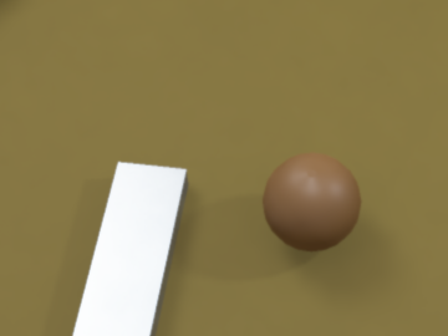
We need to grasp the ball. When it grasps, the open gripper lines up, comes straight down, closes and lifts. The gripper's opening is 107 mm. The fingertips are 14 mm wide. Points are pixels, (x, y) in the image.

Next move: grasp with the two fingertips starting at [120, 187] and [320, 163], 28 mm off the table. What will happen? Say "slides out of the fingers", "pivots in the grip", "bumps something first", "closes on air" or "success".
bumps something first
